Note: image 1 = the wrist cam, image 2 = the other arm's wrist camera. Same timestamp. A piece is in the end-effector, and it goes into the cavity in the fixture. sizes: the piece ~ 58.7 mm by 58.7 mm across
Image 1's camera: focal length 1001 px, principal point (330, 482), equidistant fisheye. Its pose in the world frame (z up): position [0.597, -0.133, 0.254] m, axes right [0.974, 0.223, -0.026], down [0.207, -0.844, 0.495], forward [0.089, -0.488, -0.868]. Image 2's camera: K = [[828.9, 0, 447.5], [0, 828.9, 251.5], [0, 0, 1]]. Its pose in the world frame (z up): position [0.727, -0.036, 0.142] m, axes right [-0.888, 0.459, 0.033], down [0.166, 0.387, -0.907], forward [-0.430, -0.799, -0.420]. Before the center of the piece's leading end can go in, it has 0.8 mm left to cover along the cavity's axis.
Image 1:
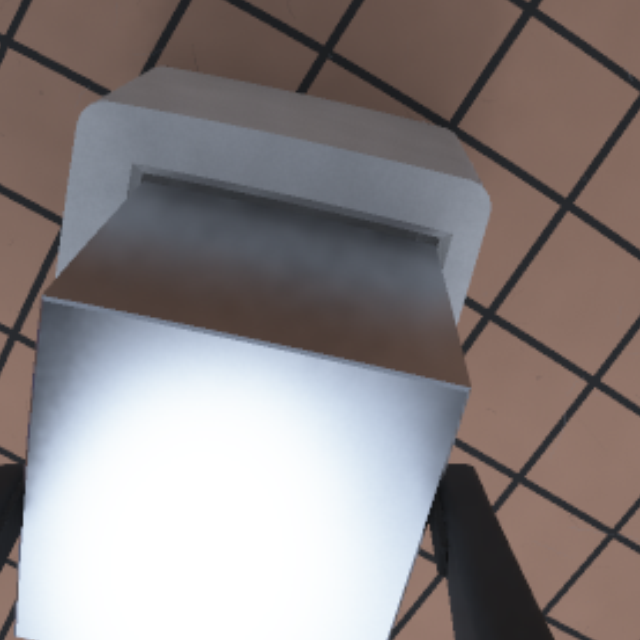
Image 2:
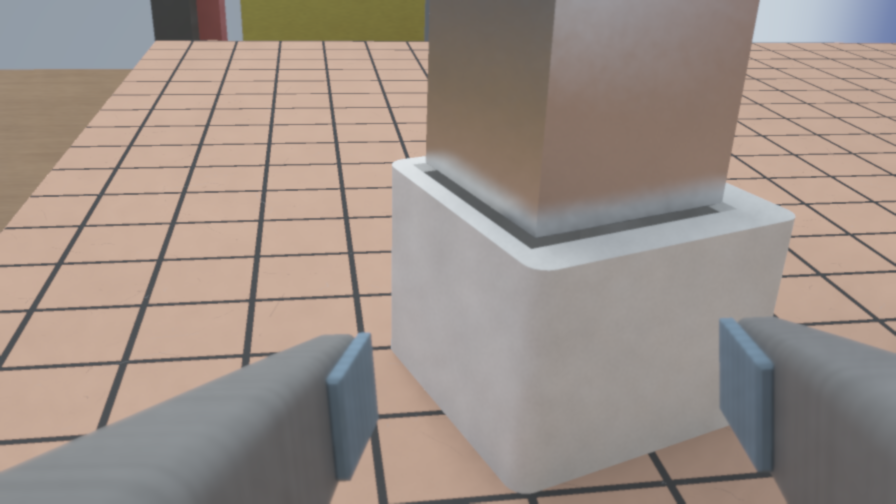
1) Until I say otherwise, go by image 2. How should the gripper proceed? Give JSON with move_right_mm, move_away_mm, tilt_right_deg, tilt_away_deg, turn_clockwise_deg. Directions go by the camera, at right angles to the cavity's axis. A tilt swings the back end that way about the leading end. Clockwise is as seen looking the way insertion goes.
{"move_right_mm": 0.0, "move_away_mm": 0.0, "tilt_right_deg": 0, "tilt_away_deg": 0, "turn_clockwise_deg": 0}
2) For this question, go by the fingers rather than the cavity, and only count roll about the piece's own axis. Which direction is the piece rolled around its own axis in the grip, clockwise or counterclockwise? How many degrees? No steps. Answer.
Clockwise, 13°
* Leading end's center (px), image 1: (260, 346)
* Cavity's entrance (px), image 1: (260, 344)
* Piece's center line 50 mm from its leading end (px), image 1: (232, 462)
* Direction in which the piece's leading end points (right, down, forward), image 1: [0.03, -0.49, 0.87]
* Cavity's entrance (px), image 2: (566, 185)
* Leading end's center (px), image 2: (566, 182)
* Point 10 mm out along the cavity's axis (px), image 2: (569, 151)
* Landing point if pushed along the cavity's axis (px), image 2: (566, 185)
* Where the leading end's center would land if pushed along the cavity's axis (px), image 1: (260, 344)
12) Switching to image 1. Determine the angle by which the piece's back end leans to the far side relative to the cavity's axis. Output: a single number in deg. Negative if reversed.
0
